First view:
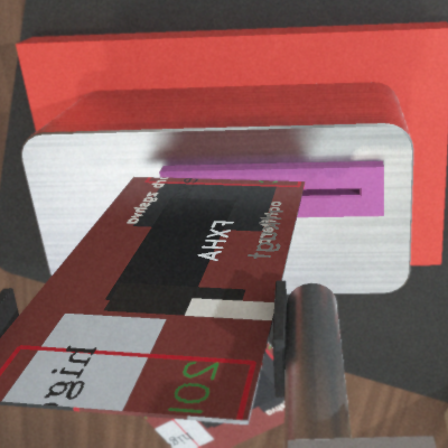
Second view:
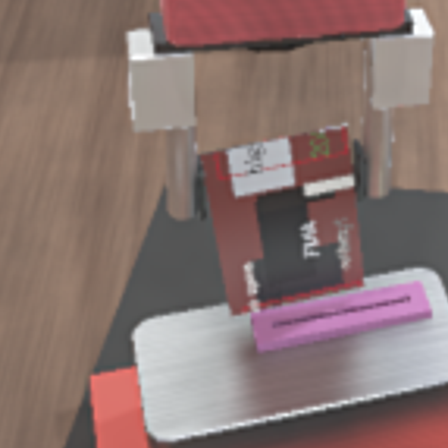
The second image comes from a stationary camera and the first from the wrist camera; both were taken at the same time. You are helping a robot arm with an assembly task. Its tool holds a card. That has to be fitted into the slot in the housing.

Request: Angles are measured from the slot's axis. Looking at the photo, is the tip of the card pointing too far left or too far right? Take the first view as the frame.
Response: It's pointing too far right.
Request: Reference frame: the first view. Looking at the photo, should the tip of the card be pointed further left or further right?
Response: It should be pointed further left.
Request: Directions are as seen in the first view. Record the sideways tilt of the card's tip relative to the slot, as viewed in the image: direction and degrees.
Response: Right, 3°
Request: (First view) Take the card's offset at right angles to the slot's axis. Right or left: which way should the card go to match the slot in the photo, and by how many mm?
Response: Right, 17 mm
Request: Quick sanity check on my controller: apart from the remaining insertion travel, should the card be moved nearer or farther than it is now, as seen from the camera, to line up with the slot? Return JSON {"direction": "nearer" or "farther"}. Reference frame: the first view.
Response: {"direction": "farther"}
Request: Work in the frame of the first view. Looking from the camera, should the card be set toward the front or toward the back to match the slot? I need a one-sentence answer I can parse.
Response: It should be set toward the back.
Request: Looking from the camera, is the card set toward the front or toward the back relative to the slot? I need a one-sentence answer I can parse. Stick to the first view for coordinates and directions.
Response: It is set toward the front.
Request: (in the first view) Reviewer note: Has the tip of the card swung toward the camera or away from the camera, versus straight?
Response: The tip has swung 3° toward the camera.
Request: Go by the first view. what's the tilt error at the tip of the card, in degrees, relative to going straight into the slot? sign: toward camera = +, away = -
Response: +3°
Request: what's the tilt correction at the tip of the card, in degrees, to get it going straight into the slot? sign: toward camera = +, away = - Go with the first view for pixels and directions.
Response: -3°
